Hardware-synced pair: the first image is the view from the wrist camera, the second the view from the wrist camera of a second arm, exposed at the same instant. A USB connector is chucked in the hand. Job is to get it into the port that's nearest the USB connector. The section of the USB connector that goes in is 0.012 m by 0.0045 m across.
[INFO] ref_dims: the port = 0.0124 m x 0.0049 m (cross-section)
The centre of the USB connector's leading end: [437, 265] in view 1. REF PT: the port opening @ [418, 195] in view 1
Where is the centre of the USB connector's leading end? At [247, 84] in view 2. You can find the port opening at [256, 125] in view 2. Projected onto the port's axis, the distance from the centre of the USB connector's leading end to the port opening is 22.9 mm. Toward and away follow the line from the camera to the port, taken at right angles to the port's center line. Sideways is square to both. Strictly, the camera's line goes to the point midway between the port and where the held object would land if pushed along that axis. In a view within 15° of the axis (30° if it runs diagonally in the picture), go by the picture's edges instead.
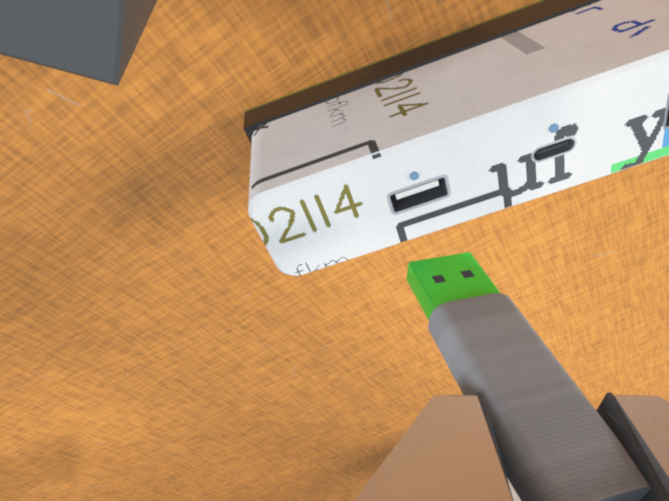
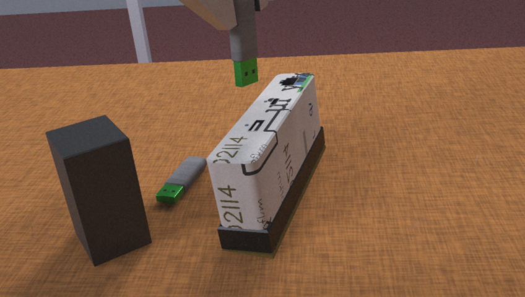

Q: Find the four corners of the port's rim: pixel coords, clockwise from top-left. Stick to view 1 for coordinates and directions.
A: [389, 195], [444, 176], [448, 194], [394, 212]
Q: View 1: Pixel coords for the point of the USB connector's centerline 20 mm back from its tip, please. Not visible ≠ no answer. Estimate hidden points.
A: [491, 349]
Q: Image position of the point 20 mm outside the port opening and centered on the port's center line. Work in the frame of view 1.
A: [446, 251]
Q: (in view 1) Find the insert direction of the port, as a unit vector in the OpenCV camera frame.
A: [-0.12, -0.61, 0.78]
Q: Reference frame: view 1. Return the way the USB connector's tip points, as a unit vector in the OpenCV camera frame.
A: [-0.24, -0.61, 0.75]
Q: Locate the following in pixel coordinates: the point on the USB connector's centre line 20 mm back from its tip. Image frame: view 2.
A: [243, 41]
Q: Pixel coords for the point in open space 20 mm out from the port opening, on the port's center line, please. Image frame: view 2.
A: [249, 87]
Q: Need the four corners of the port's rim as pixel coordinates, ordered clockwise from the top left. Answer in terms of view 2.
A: [256, 120], [265, 120], [257, 131], [247, 131]
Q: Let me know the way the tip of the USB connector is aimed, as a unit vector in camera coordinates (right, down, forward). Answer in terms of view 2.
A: [0.07, 0.93, 0.36]
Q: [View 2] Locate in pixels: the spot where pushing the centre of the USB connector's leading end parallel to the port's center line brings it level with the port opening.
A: [254, 127]
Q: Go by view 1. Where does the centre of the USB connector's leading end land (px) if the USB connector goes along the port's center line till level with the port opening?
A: [407, 199]
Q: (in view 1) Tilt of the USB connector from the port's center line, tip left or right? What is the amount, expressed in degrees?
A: 6° left
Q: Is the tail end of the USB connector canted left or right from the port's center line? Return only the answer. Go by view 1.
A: Right
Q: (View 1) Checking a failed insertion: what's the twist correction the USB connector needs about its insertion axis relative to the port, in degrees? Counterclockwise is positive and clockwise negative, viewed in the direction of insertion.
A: 18°
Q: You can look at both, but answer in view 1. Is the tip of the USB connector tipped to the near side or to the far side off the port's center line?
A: Near side
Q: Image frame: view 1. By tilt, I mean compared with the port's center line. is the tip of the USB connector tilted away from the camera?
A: no
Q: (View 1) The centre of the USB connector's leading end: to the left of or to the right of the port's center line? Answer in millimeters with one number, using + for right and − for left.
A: -3
